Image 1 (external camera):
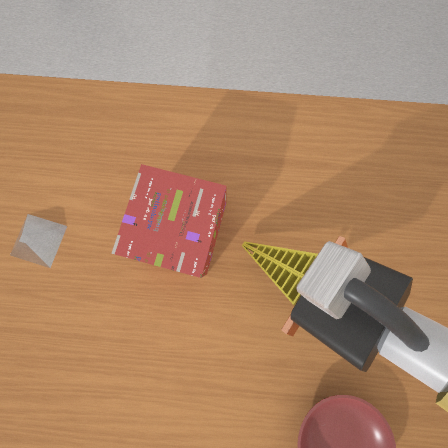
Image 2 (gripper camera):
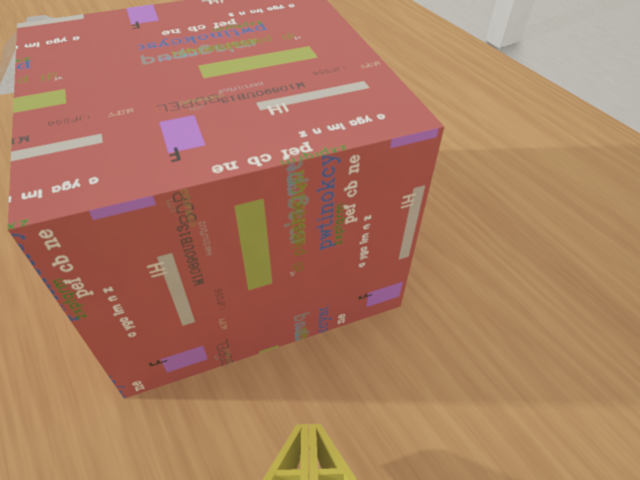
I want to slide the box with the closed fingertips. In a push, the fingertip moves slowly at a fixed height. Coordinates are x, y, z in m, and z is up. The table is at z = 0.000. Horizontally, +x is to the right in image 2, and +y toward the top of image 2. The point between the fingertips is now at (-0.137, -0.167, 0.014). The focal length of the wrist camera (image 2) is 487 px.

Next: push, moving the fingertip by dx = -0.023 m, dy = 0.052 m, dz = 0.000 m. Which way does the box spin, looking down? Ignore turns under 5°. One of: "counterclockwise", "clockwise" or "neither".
neither
